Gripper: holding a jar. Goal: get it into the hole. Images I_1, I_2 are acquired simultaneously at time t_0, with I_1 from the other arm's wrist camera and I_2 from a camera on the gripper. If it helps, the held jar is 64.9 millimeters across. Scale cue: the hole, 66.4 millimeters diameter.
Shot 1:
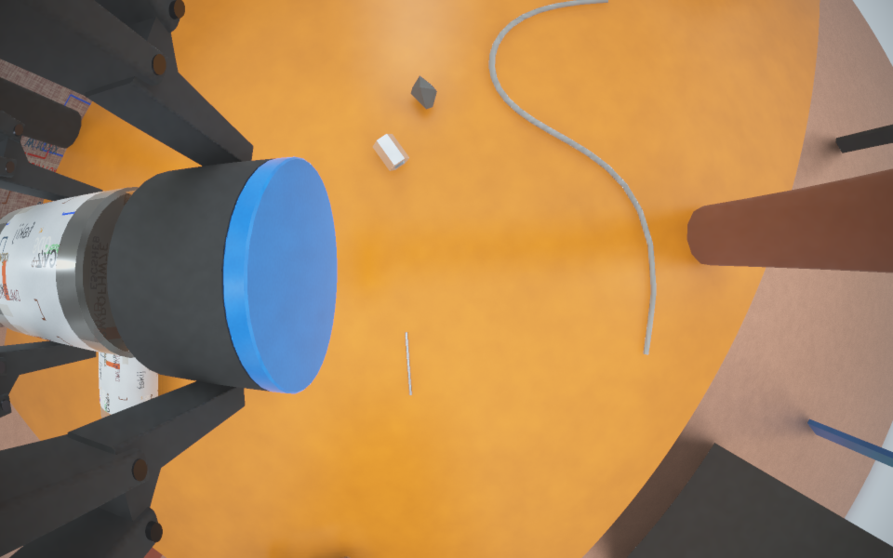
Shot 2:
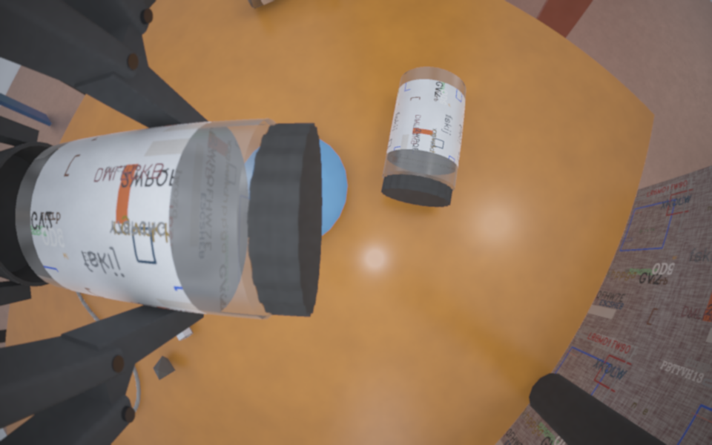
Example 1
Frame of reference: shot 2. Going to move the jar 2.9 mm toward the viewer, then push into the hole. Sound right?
Yes. It's already straight, so go ahead.
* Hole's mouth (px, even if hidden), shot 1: [179, 273]
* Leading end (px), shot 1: [141, 272]
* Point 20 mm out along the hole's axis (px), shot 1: [142, 272]
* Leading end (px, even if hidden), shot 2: [68, 215]
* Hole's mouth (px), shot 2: [40, 214]
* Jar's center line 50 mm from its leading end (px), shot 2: [144, 216]
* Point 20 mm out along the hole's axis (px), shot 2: [60, 214]
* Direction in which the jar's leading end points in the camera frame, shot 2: [-1.00, -0.02, -0.02]
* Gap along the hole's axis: 23.2 mm
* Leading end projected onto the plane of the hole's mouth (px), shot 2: [44, 214]
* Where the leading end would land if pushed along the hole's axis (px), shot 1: [184, 273]

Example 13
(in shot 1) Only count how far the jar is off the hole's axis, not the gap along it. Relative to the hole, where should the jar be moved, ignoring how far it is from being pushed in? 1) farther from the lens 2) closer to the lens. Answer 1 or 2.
2
